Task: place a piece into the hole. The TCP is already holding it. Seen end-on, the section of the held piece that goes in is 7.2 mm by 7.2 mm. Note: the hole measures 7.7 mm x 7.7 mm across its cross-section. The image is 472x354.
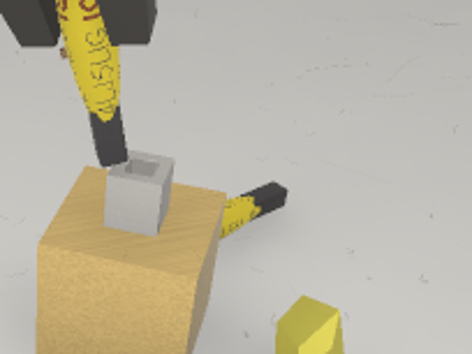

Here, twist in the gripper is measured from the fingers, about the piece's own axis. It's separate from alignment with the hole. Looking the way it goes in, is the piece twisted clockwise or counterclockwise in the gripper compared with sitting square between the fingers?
It's twisted counterclockwise in the gripper.
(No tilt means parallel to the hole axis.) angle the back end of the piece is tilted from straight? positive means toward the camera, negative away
+6°
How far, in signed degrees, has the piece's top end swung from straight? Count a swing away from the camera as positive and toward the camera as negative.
-6°
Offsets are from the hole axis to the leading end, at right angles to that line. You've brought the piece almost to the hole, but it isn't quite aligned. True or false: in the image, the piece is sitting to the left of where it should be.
True
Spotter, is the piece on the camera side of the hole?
Yes
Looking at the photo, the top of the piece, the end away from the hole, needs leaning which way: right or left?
right
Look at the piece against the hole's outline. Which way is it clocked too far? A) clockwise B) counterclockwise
B
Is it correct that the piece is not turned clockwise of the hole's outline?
Yes
